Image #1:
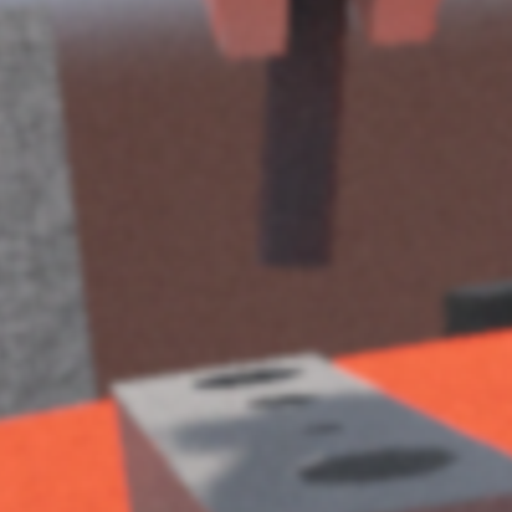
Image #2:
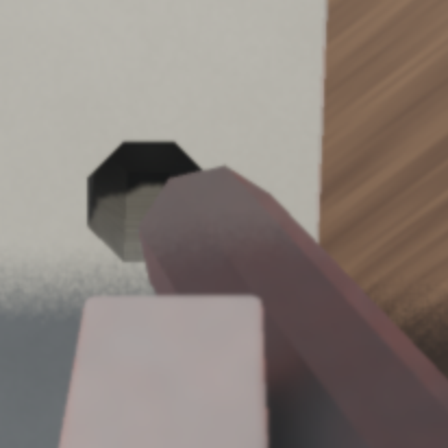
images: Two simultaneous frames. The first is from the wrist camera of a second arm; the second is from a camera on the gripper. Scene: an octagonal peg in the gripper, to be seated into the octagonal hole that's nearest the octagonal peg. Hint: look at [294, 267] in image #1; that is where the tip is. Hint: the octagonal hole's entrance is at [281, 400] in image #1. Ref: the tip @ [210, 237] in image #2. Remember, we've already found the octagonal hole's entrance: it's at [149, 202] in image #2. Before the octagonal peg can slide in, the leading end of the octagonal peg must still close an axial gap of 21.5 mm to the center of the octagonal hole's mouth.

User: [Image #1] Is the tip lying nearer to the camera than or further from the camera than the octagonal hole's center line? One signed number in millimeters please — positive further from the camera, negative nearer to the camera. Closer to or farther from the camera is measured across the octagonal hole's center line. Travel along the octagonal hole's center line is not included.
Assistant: 3.5
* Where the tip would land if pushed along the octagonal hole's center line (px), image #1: [308, 394]
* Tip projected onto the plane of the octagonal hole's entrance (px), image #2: [202, 176]
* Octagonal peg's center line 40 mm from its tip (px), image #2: [335, 408]
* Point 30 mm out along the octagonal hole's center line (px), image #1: [260, 220]
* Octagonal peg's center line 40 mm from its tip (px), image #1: [308, 27]

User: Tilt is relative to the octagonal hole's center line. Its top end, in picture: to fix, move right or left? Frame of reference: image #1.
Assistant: left

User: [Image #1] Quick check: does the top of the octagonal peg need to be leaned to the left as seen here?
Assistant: Yes.

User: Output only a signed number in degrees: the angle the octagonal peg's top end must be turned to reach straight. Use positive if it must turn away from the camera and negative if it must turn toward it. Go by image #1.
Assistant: -2

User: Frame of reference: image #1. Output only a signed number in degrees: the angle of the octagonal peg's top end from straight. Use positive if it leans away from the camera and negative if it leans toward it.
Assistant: 2

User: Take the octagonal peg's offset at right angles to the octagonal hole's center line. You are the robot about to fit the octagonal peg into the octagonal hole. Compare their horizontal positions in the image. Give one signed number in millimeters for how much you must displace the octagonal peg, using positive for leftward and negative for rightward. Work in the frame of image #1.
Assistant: +4.6 mm

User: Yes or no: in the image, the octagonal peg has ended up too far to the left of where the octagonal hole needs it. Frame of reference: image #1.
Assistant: No
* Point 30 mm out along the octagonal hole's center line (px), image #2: [149, 297]
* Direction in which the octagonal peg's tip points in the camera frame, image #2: [-0.16, -0.34, 0.92]

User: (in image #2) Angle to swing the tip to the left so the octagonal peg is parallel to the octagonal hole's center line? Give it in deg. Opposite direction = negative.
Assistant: -9
